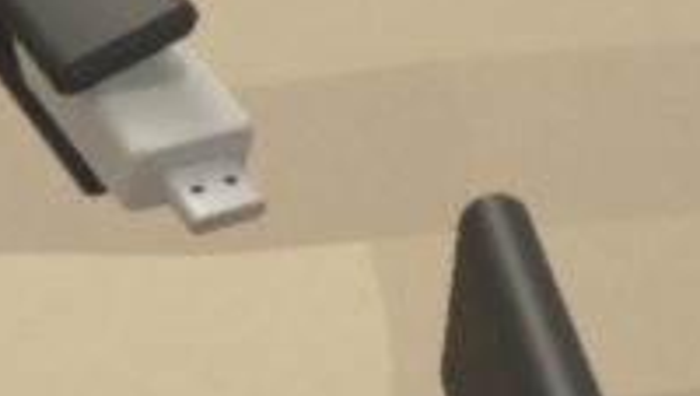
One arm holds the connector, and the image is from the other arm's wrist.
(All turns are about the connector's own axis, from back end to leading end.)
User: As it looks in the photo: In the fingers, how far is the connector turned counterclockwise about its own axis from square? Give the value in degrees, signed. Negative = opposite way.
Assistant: -20
